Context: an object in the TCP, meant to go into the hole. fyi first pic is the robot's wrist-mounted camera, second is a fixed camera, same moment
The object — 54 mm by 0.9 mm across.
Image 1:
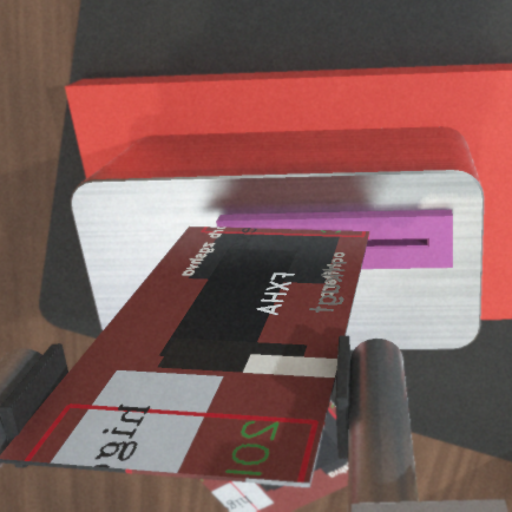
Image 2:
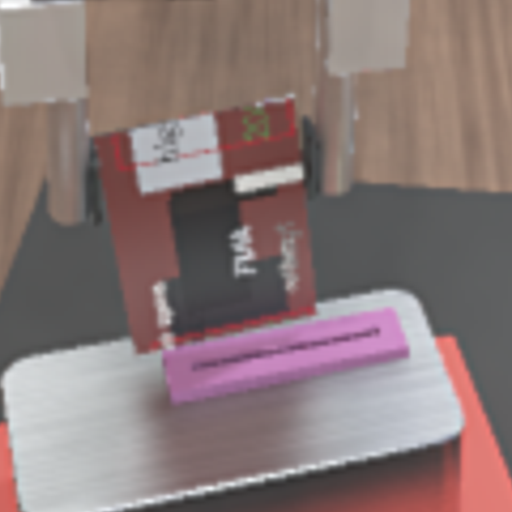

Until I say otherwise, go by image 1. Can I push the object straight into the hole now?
Not yet. Tilt the object's rear end 3 degrees right and 3 degrees closer to the camera, pivoting on its tip. Shift the object 17.4 mm right and 0.8 mm farther from the camera. Then slide it straight in.
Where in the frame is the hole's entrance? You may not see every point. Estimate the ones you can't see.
x=334, y=244
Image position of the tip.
x=277, y=229
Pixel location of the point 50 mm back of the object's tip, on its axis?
x=221, y=336
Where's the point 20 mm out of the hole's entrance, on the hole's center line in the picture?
x=327, y=278
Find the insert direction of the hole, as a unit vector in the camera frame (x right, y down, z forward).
[0.05, -0.38, 0.92]
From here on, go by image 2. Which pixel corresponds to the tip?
x=226, y=334
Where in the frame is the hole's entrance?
x=285, y=348
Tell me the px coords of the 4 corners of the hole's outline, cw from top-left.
x=192, y=363, x=375, y=328, x=377, y=333, x=193, y=369
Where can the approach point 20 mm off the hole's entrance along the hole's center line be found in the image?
x=284, y=298
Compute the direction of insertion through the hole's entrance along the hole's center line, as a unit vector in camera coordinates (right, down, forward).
[-0.03, 0.83, 0.56]
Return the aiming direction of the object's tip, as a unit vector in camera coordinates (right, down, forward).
[0.03, 0.80, 0.61]
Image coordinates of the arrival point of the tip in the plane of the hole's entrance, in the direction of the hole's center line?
x=227, y=342
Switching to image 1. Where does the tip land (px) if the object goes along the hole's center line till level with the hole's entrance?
x=279, y=225
